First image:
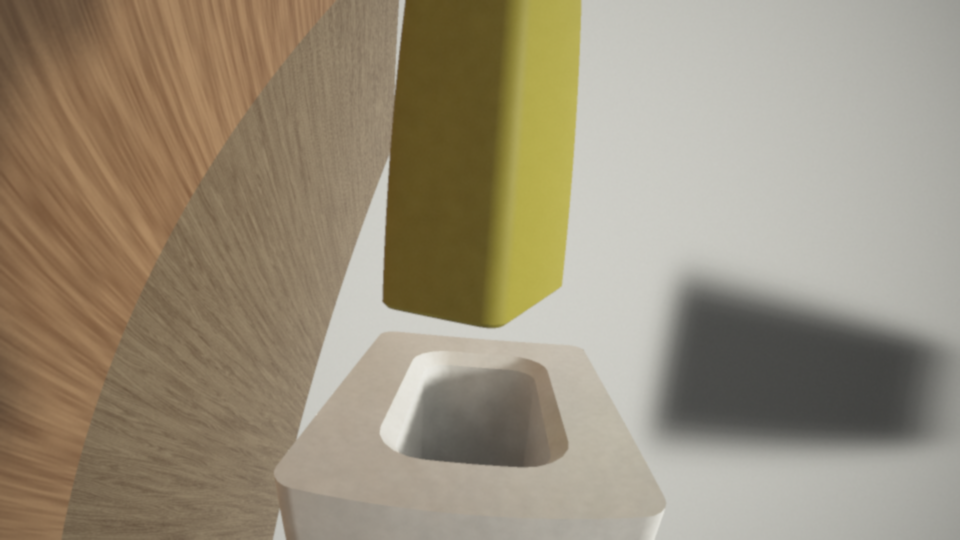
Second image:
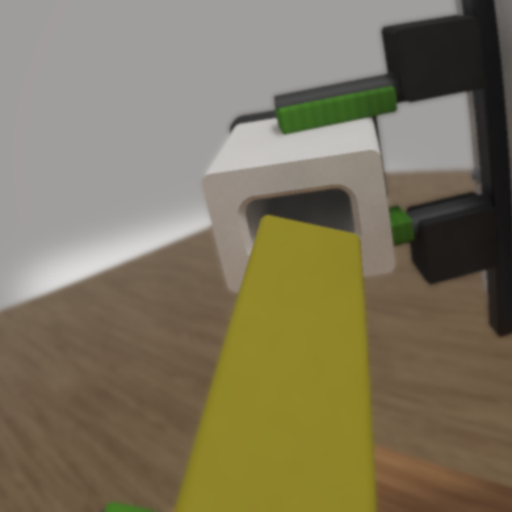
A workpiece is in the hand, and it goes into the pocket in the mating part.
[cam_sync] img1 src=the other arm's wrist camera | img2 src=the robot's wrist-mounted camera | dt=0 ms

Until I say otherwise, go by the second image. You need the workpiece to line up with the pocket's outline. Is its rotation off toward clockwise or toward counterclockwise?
It's off toward clockwise.
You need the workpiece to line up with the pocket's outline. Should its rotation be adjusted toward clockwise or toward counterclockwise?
It should be adjusted toward counterclockwise.
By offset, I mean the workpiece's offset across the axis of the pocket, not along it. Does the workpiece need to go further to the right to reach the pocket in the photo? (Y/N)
N
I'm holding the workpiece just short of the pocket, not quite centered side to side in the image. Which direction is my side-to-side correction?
Leftward.
